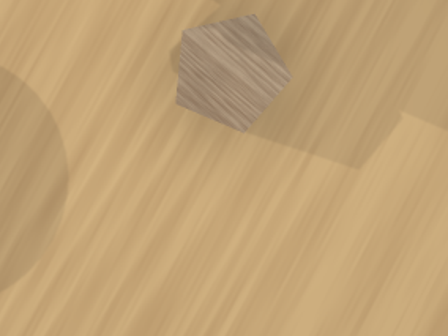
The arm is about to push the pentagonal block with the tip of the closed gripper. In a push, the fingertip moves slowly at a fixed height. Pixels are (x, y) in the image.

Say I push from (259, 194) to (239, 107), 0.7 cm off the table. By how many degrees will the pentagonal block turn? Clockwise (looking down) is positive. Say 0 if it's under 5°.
0
